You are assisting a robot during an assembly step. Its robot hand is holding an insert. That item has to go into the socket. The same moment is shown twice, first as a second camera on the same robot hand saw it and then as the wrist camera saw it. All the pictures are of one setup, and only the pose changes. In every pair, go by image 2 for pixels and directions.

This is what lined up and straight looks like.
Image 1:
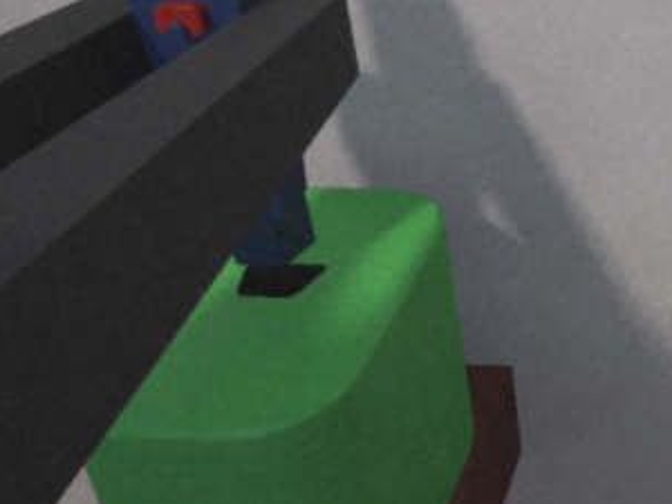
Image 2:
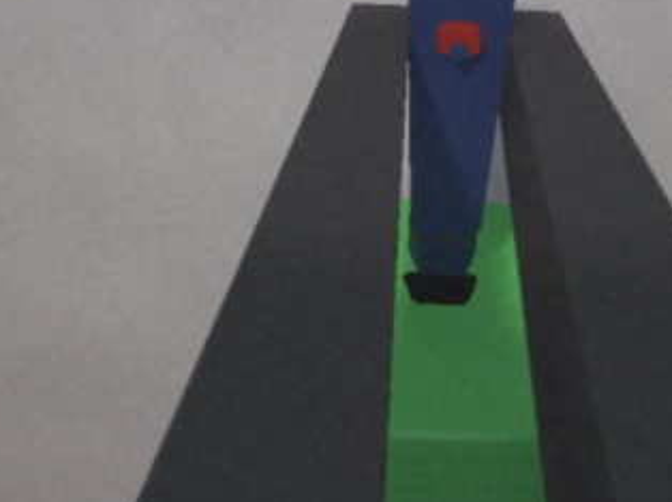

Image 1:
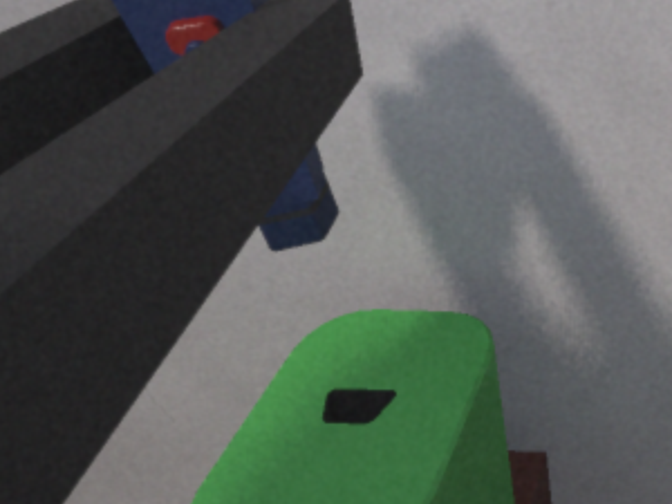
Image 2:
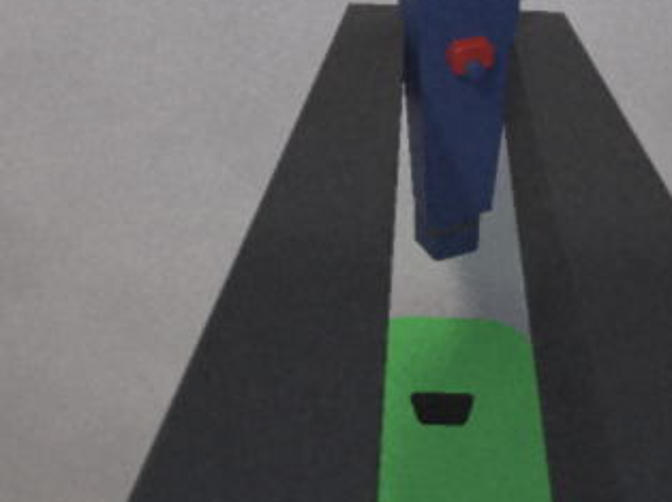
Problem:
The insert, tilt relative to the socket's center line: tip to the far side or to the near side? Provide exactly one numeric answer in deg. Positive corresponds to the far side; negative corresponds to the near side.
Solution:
8.9
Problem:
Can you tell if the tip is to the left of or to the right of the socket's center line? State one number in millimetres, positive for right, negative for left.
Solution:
-0.4
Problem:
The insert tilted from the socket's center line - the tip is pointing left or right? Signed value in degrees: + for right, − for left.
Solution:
1.7
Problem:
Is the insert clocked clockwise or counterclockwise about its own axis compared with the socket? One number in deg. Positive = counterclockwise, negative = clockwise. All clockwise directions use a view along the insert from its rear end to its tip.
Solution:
19.1

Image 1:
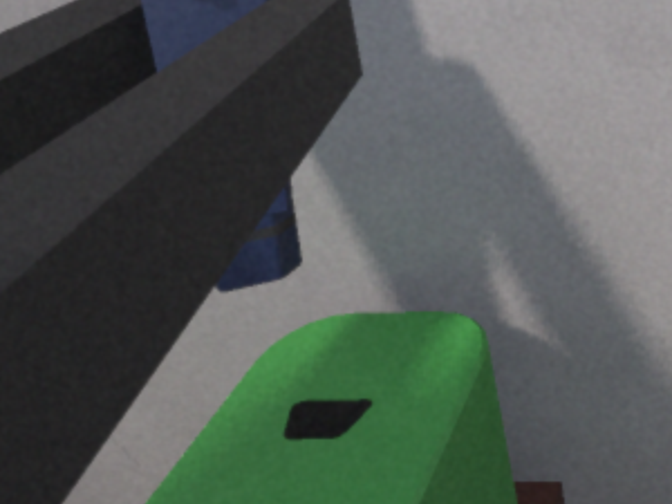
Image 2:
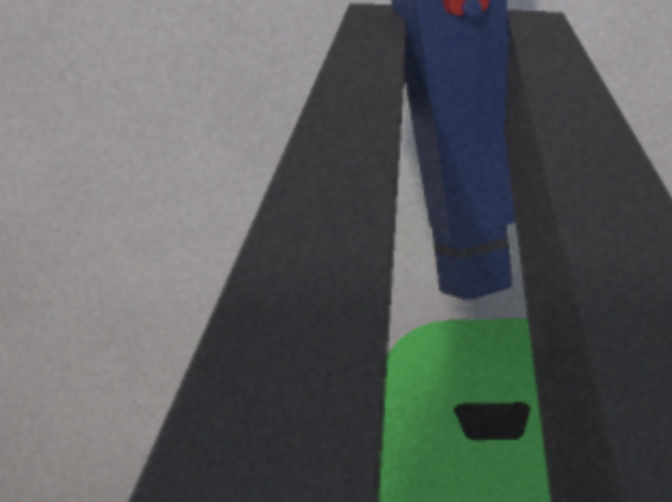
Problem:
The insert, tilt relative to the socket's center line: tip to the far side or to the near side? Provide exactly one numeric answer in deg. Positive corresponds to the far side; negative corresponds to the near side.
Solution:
-16.8
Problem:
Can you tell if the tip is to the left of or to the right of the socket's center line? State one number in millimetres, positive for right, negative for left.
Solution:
-1.4
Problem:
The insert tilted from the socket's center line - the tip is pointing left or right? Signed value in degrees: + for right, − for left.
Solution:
6.7
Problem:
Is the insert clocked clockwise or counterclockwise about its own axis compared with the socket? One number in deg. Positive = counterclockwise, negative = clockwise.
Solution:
25.5
